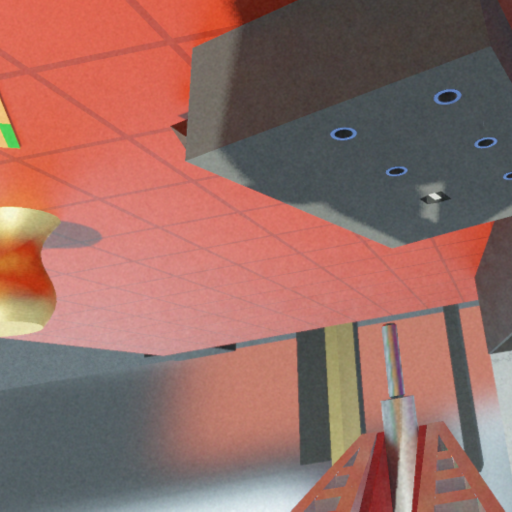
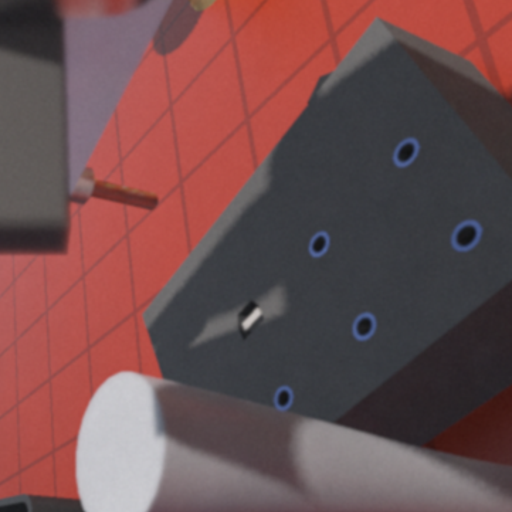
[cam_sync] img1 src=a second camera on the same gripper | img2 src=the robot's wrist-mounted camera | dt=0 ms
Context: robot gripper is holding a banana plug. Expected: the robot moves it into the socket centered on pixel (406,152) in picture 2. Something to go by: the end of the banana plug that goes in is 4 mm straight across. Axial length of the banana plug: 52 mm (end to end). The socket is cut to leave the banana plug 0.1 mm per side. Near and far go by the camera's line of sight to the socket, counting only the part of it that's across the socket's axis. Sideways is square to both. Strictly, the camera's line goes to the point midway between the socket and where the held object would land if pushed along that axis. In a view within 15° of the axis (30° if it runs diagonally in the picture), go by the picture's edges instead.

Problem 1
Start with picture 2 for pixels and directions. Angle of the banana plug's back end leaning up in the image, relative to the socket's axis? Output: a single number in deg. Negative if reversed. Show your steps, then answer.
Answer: Leading end at [155, 202]
10 mm back along its center line: [117, 193]
If it were straight, that would be at [118, 191]
The difference has a component of 2.2 px down in the image
At about 4.57 px/mm, that's 2.2 / 4.57 = 0.5 mm
Its back end leans asin(0.5 / 10) = 3° that way, so its leading end points up in the image
Answer: -3

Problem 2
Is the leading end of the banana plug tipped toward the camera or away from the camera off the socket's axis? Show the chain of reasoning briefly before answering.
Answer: If it were straight, the banana plug would be seen about 59° from end-on
It's seen about 62° from end-on
Its back end leans 62 - 59 = 3° away from the camera, so its leading end points toward the camera
Answer: Toward

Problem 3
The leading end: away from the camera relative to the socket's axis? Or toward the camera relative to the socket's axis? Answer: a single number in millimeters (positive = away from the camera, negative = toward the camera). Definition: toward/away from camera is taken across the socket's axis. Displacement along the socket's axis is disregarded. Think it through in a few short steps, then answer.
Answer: Picture 2: leading end at [155, 202], socket at [406, 152]
Picture 1: leading end at [388, 323], socket at [343, 133]
Let g be the gap along the axis, d the offset away from picture 2's camera, and s the offset downward in picture 2
s ≈ 25.9 mm
In picture 2 it looks 43.5 mm out along the axis: 0.71 g + 0.7 d - 0.07 s = 43.5
In picture 1 it looks 7.6 mm across the axis (right is positive): -0.54 d + 0.84 s = 7.6
Solving: g = 38.0 mm, d = 26.2 mm
Answer: 26.2

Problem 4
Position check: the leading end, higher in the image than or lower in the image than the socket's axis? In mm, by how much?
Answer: Lower, 25.9 mm

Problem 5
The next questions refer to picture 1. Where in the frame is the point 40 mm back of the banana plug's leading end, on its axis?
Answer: [409, 499]

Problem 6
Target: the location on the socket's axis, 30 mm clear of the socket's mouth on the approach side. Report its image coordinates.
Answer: [354, 261]

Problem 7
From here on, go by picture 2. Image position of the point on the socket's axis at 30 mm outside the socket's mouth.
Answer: [299, 111]

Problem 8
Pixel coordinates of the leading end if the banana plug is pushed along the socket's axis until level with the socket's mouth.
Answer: [278, 237]

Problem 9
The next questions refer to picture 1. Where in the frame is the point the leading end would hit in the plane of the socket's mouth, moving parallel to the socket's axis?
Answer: [374, 192]

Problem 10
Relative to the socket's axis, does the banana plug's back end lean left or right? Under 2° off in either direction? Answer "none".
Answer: none

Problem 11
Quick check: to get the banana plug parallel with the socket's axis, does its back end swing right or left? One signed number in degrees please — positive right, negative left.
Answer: -1

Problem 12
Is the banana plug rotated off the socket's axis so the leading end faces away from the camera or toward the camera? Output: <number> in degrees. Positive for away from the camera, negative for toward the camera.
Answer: -4

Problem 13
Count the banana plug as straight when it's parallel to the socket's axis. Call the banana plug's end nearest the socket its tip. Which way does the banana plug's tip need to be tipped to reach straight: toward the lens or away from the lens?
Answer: Away from the lens, by 4°.
